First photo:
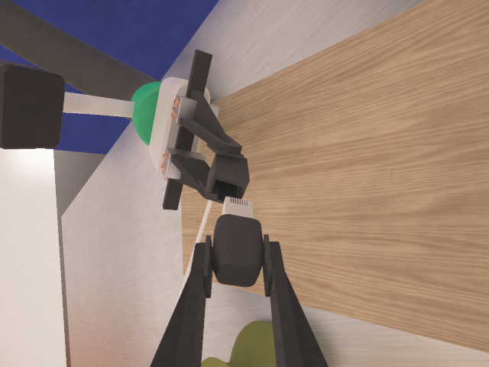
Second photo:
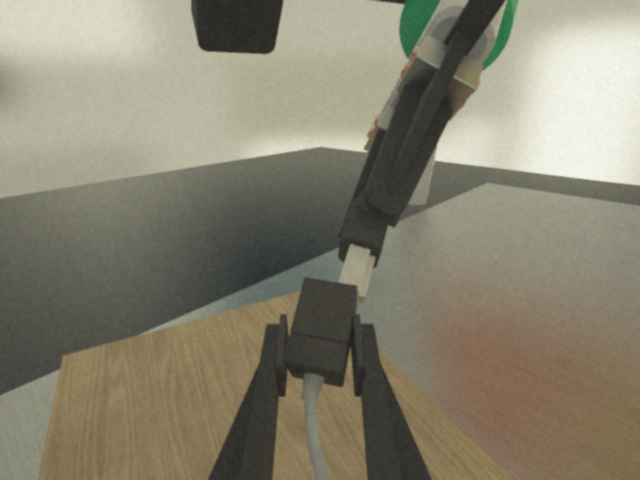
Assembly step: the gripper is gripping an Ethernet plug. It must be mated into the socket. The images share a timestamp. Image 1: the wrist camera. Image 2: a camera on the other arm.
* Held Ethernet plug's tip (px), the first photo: [237, 204]
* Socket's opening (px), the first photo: [226, 190]
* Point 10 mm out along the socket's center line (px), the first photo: [226, 202]
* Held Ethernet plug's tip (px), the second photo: [346, 295]
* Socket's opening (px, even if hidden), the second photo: [331, 292]
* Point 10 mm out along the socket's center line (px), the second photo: [338, 262]
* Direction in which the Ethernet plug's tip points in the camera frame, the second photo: [-0.29, 0.81, -0.52]
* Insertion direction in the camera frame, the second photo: [-0.21, 0.83, -0.52]
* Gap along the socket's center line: 2.4 mm
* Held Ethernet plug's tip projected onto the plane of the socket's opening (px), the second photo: [345, 302]
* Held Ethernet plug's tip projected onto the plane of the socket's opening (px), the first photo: [237, 201]
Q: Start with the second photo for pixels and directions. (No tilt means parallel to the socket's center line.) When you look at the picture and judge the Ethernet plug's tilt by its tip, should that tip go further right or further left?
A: The tip should go further right.
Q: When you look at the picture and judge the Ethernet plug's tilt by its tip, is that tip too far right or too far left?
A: The tip is too far left.
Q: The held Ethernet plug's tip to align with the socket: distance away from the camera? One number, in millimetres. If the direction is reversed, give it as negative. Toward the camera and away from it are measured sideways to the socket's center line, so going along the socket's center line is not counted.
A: -5.7
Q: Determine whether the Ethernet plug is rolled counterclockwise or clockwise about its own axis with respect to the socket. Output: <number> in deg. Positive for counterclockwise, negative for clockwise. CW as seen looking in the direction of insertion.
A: 6
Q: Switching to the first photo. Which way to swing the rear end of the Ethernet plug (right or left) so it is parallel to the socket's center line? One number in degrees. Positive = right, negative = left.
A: 1
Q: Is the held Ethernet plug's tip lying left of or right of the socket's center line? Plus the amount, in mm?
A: Right, 4.4 mm
